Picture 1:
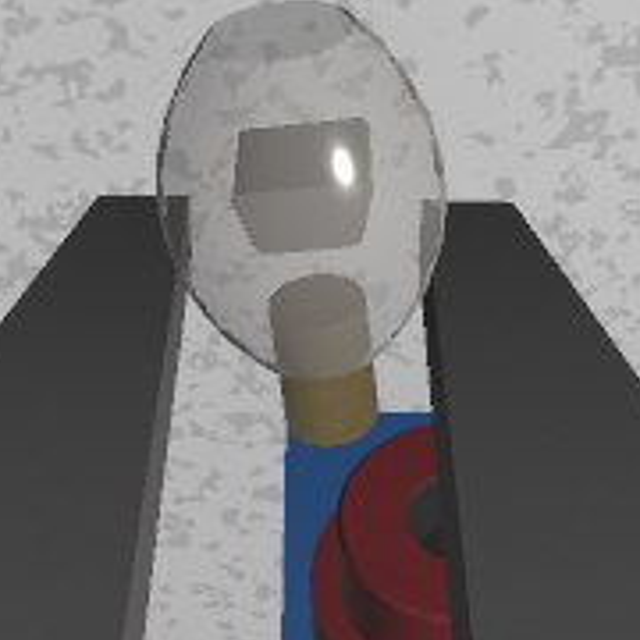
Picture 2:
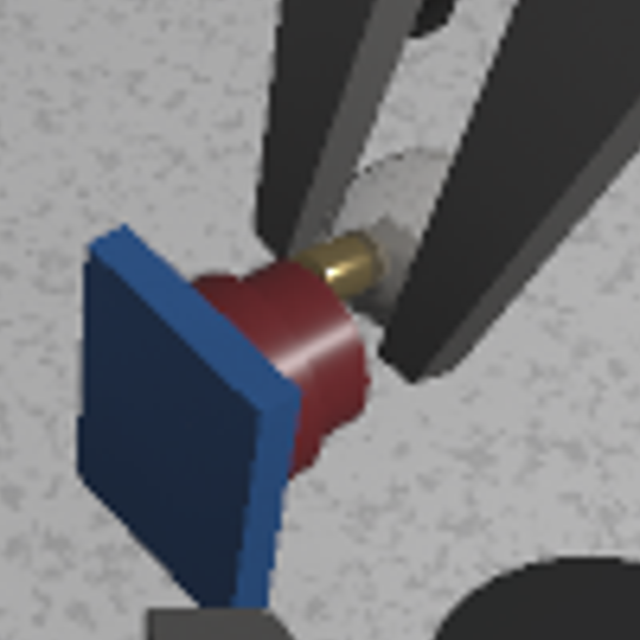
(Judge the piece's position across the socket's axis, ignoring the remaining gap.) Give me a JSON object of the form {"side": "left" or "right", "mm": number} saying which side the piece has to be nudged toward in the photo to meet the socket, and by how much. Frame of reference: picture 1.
{"side": "right", "mm": 9.3}

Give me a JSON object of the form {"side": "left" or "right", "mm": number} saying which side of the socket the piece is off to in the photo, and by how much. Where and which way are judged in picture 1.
{"side": "left", "mm": 9.3}

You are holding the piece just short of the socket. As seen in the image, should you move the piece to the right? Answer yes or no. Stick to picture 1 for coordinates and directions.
Yes

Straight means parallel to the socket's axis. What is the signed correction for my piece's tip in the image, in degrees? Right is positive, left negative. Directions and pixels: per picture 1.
-7°

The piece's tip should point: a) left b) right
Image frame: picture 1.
a

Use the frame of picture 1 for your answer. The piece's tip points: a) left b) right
b

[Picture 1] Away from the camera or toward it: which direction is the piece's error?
Away from the camera.

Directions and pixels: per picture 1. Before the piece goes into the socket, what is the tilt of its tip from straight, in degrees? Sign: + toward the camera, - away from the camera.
+13°

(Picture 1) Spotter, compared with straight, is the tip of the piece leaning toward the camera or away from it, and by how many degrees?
Toward the camera, 13°

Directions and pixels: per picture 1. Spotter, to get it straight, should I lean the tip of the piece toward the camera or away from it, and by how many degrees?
Away from the camera, 13°
